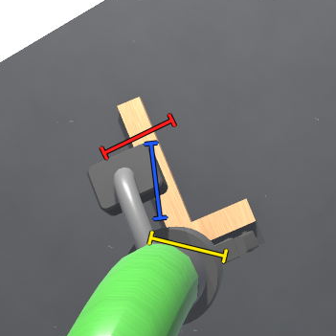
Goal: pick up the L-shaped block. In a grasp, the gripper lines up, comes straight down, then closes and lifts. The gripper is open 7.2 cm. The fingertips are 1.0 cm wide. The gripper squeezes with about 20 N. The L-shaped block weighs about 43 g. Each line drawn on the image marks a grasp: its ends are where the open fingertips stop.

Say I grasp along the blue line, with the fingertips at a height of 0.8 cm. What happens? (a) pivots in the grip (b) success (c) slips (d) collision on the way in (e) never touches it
d
